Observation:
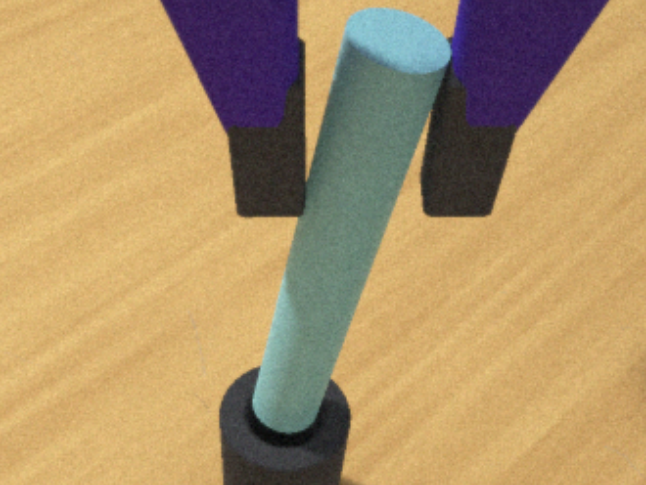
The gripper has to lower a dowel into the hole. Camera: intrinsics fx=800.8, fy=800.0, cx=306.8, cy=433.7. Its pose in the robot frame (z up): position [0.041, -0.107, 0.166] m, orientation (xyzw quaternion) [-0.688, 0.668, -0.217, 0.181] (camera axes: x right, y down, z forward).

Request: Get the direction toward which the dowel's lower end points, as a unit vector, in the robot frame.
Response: [-0.01, 0.14, -0.99]
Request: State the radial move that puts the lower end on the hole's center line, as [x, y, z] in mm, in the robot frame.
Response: [-0.2, -0.1, 0.0]
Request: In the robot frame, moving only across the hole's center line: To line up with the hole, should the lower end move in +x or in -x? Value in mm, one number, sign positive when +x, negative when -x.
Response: 0
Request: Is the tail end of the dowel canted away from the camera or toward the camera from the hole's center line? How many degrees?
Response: 0 degrees
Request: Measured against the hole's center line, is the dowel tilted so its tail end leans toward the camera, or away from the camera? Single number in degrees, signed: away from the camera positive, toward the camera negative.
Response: 0
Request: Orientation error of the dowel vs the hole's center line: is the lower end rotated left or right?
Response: Left
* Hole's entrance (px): [285, 413]
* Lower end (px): [285, 405]
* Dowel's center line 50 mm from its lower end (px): [347, 206]
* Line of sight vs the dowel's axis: 36 degrees
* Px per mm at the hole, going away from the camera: 4.2
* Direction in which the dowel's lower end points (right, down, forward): [-0.20, 0.53, 0.82]
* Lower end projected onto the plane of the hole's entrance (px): [284, 412]
